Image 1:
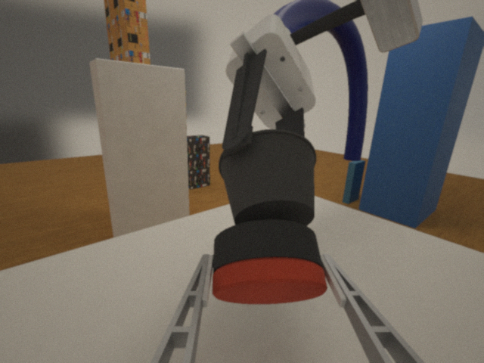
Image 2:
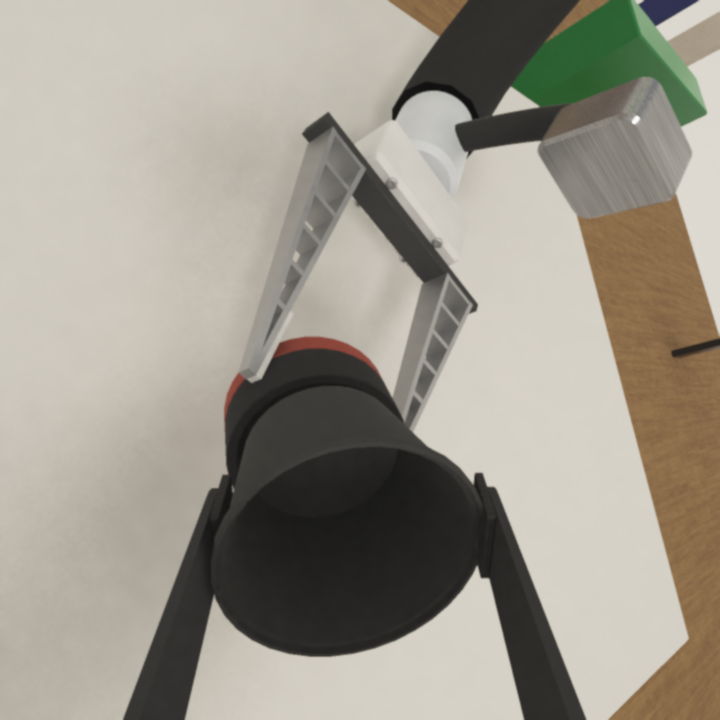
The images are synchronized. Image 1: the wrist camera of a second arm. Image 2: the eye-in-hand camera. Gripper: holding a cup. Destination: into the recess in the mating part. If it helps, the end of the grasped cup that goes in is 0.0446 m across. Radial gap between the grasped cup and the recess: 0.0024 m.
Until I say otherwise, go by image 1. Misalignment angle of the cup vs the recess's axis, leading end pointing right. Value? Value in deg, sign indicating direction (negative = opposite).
1

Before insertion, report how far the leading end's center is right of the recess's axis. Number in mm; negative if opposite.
6.6

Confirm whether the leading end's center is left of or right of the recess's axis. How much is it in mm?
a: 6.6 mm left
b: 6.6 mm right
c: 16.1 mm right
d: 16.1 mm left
b

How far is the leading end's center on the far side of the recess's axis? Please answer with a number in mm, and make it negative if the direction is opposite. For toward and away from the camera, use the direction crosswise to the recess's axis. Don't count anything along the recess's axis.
-3.5

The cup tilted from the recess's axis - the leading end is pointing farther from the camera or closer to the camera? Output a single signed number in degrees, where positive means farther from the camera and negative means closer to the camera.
0

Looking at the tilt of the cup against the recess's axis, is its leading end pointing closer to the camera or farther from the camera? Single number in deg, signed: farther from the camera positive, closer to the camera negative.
0
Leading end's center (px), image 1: [273, 220]
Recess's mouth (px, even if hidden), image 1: [264, 241]
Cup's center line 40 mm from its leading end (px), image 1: [266, 164]
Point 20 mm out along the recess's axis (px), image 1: [261, 209]
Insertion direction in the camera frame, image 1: [0.02, 0.81, -0.58]
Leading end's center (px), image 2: [323, 455]
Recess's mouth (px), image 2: [319, 455]
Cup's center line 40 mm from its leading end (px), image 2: [354, 559]
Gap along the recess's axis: 10.5 mm
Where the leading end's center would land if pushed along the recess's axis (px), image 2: [317, 434]
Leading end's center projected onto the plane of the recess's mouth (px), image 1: [276, 238]
